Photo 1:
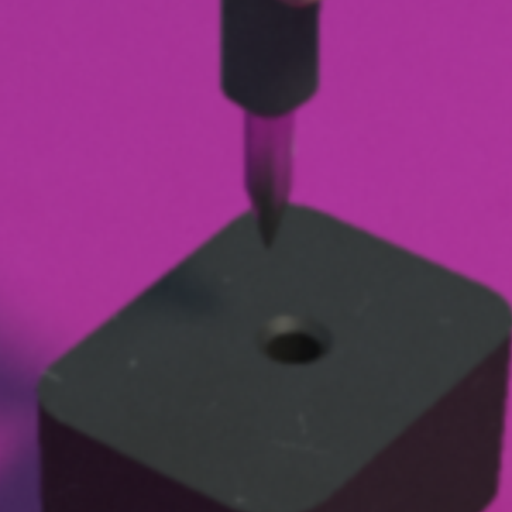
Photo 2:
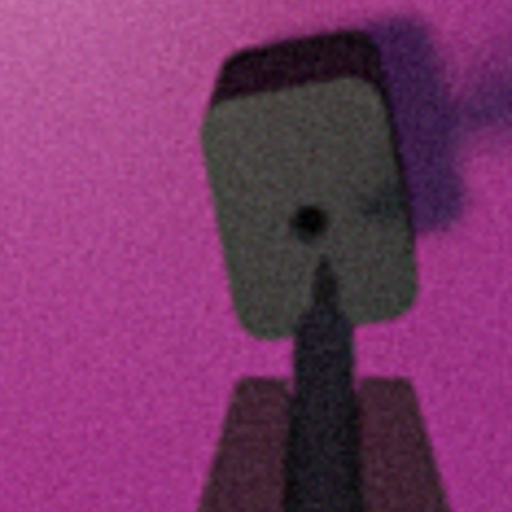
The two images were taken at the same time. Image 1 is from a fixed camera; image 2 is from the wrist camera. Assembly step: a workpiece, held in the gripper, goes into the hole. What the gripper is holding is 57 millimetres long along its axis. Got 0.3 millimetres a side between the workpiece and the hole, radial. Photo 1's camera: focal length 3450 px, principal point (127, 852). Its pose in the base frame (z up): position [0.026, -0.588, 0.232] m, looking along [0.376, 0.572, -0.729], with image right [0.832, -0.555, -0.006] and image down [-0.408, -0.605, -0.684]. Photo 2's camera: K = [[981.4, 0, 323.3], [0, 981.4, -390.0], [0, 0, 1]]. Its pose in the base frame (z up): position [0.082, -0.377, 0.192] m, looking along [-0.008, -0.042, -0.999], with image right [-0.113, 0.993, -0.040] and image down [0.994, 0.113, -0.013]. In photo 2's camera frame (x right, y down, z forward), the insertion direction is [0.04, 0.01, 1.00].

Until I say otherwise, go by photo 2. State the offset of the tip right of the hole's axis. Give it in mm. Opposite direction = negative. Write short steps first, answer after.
Tip at (323, 255), hole at (310, 224)
Gap along the axis ≈ 10.4 mm
Pushed straight in, it lands at (326, 217)
Its miss has a component of 14.7 px right
Scale that way ≈ 5.79 px/mm
Offset = 14.7 / 5.79 = 2.5 mm
Final answer: 2.5

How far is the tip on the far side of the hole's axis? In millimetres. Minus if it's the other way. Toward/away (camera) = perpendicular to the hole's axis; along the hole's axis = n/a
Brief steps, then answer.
Photo 2: tip at (323, 255), hole at (310, 224)
Photo 1: tip at (268, 246), hole at (294, 339)
Let g be the gap along the axis, d the offset away from photo 2's camera, and s the offset to the right in photo 2
s ≈ 2.5 mm
In photo 2 it looks 4.1 mm out along the axis: 0.52 g + 0.85 d - 0.01 s = 4.1
In photo 1 it looks 8.7 mm out along the axis: 0.78 g + 0.39 d + 0.48 s = 8.7
Solving: g = 10.4 mm, d = -1.5 mm
Final answer: -1.5

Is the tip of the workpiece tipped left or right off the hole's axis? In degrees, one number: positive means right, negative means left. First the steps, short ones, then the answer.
Tip at (323, 255)
30 mm back along its center line: (323, 405)
If it were straight, that would be at (314, 402)
The difference has a component of 9.4 px right
At about 7.6 px/mm, that's 9.4 / 7.6 = 1.2 mm
Its tail end leans asin(1.2 / 30) = 2° that way, so its tip points left
Final answer: -2
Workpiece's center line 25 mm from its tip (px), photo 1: (270, 14)
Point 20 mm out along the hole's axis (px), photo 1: (300, 169)
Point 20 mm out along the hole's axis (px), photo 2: (303, 304)
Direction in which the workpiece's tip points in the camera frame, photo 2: [0.00, 0.00, 1.00]
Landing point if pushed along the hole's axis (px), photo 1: (265, 332)

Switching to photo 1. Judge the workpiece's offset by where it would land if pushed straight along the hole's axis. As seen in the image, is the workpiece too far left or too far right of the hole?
Too far left
